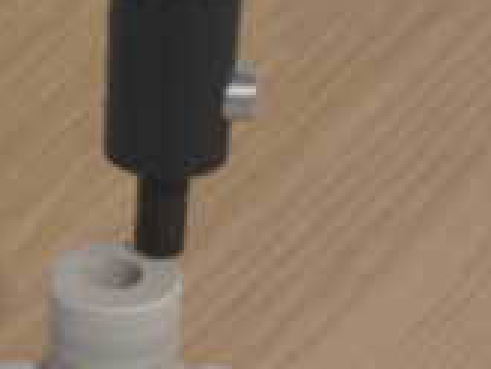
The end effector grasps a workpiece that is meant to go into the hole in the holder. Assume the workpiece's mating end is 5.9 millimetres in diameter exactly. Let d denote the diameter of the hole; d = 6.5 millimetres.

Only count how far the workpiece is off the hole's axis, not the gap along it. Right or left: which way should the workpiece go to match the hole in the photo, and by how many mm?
Left, 5.0 mm

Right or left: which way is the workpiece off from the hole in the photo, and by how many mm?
Right, 5.0 mm

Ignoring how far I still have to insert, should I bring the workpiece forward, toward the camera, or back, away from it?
I should bring it forward.

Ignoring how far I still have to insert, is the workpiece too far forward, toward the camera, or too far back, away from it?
It's too far back.

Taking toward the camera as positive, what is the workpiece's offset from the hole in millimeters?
-5.6 mm
